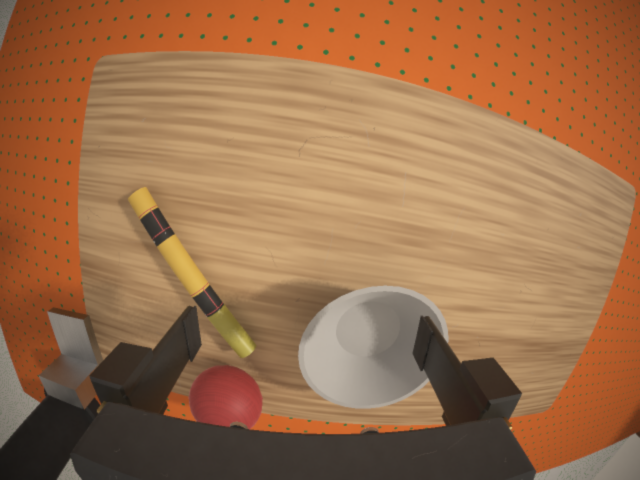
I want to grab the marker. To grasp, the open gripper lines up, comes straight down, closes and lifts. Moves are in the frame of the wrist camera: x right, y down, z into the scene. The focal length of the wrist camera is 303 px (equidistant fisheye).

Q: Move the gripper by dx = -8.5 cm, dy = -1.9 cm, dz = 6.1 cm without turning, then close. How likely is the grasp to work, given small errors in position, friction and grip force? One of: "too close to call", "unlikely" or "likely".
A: likely
